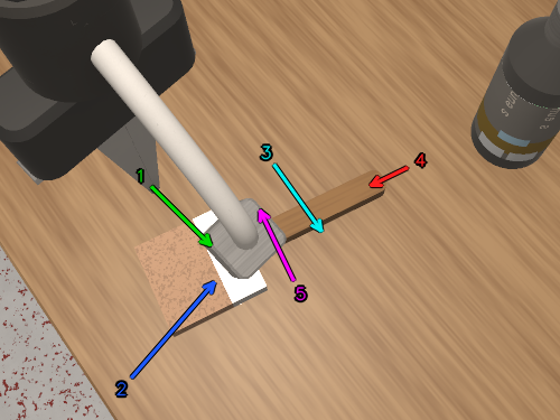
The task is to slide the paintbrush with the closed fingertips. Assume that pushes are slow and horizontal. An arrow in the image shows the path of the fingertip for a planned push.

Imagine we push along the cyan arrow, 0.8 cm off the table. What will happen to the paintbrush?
It slides, and turns clockwise by about 15° (seen from above).
